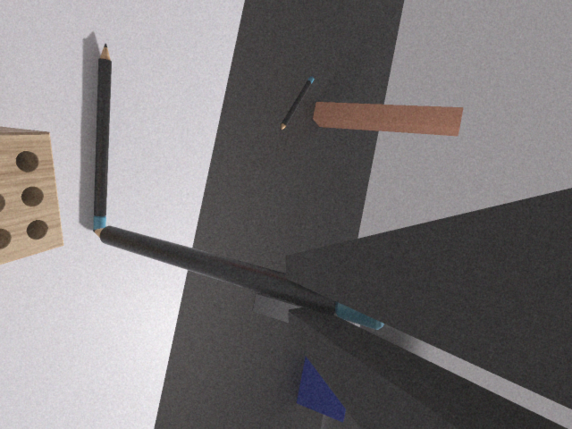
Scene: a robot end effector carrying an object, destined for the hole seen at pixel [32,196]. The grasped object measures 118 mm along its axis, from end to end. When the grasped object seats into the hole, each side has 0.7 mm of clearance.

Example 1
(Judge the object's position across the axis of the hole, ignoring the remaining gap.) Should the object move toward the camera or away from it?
toward
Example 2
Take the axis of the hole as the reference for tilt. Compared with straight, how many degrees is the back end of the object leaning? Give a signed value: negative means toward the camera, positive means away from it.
-5°
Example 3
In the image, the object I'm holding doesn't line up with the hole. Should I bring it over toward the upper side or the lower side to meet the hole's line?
upper
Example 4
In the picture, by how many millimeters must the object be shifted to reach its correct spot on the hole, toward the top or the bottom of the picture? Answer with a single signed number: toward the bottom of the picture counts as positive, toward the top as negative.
-7.5 mm
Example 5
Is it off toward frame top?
No
